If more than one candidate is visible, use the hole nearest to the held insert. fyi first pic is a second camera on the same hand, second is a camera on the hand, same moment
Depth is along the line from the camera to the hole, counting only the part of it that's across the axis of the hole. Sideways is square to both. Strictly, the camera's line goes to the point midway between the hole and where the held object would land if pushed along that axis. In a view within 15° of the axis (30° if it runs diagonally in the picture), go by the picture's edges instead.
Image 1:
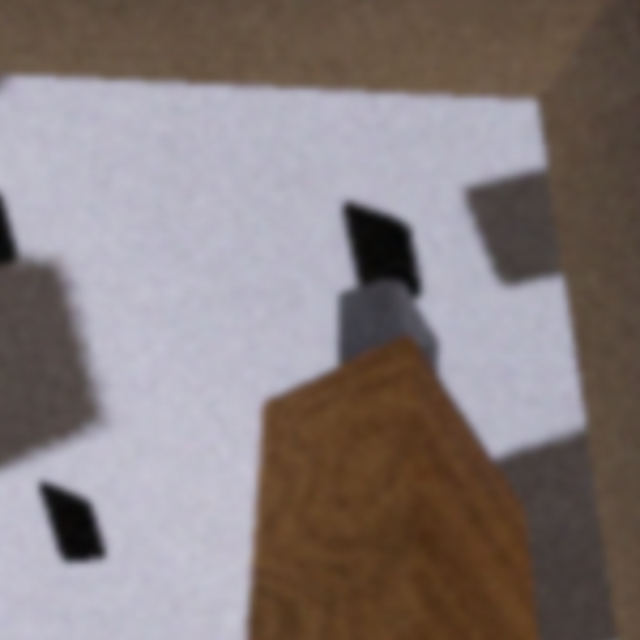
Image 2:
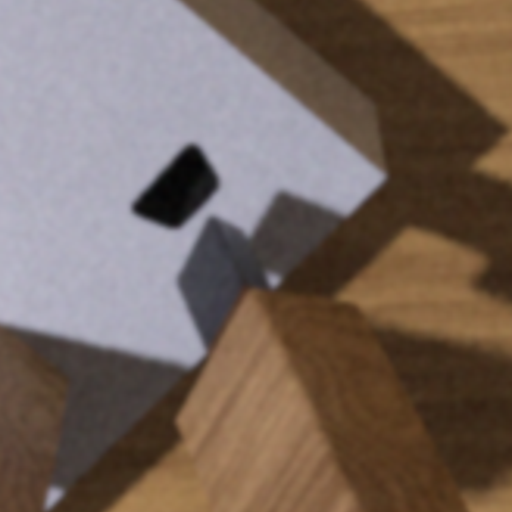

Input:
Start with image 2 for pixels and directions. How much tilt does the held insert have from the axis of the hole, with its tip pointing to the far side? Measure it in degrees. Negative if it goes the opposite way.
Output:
-16
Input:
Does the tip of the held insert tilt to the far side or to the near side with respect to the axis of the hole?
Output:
Near side
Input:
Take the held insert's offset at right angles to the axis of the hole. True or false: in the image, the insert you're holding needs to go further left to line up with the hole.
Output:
True
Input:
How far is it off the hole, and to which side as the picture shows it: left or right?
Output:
4 mm to the right
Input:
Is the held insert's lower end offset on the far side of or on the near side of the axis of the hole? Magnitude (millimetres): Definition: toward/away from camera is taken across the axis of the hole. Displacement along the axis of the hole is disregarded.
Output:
3 mm to the far side
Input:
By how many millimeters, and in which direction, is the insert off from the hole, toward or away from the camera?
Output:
3 mm away from the camera
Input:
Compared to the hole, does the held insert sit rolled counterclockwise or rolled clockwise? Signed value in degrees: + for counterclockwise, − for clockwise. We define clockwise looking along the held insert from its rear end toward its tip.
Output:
19
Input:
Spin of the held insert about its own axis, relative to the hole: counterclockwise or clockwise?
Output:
Counterclockwise
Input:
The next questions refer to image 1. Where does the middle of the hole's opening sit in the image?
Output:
(383, 257)
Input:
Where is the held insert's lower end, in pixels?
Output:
(392, 322)
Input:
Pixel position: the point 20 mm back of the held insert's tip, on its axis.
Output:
(395, 488)
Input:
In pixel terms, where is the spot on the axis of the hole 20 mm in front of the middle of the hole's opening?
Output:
(268, 409)
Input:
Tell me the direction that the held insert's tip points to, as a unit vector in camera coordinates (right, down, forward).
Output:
[0.03, -0.51, 0.86]
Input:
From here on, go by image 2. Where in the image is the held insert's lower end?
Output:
(211, 251)
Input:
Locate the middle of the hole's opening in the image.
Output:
(179, 191)
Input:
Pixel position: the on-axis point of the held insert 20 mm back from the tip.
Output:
(276, 389)
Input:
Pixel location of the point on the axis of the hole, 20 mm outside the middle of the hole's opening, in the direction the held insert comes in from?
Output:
(172, 274)
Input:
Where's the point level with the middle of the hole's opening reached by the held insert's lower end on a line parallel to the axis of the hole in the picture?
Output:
(213, 217)
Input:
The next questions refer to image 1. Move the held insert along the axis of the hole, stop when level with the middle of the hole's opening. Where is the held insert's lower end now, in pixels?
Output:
(437, 260)
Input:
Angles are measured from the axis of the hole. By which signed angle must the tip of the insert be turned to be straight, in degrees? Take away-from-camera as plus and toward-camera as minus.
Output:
-16°
